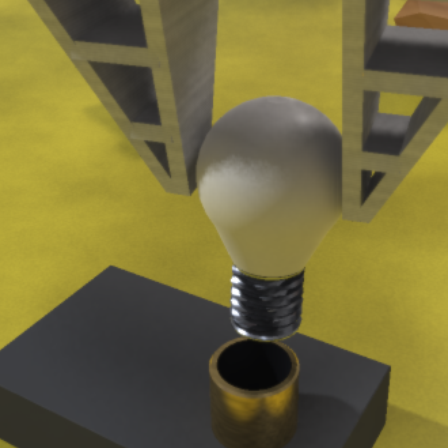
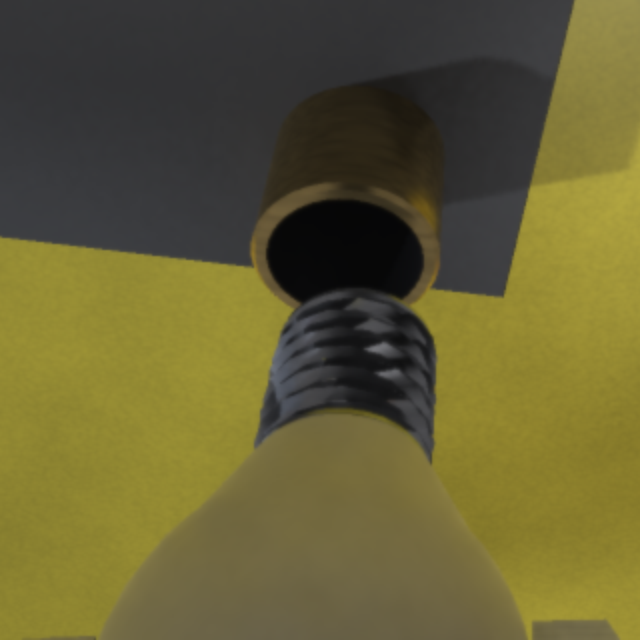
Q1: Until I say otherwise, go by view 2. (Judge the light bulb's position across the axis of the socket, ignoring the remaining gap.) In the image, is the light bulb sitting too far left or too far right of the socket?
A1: Right
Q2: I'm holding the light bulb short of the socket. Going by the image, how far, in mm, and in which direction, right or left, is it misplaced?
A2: 1.8 mm, right
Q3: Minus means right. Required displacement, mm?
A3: 1.8 mm
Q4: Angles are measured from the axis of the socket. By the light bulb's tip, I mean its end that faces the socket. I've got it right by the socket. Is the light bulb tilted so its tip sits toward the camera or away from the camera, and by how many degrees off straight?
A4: Tip away from the camera, 6°
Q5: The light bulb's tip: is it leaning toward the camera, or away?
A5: away
